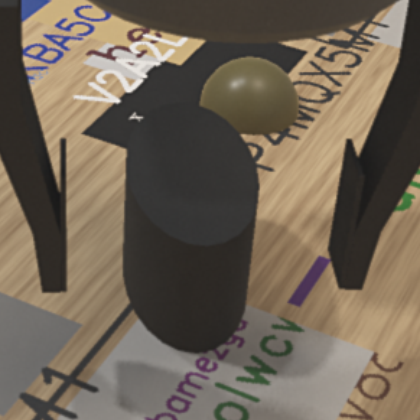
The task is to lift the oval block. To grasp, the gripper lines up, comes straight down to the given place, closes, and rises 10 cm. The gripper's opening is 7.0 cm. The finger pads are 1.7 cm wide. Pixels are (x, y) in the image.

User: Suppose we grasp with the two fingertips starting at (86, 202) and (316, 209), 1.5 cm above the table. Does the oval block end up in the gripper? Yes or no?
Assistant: Yes
